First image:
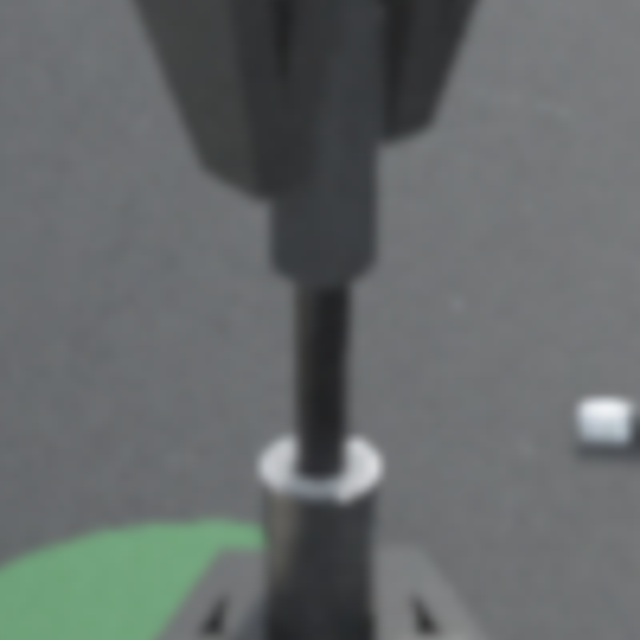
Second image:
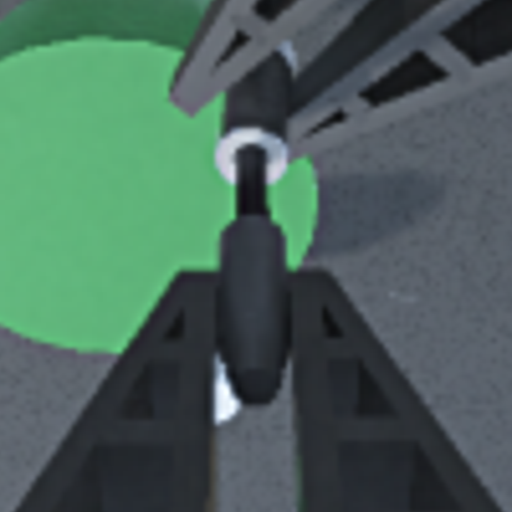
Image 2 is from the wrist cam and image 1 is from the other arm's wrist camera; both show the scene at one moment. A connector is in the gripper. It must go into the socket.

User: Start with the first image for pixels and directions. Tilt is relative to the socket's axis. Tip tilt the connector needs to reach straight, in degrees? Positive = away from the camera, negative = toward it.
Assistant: -6°
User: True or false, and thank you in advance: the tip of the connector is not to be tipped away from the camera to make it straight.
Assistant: True
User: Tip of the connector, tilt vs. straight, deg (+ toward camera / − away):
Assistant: -6°
